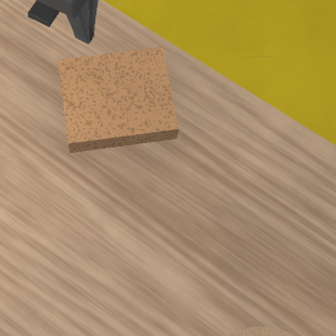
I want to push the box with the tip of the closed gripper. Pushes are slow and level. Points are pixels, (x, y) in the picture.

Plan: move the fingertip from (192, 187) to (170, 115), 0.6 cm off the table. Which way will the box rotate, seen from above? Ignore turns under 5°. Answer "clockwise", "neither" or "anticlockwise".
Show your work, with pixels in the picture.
In the picture, it goes mostly up.
The center of mass is at (116, 99).
The push's line passes right of the center of mass.
Pushing up, right of the center of mass, turns it counterclockwise.
Answer: anticlockwise
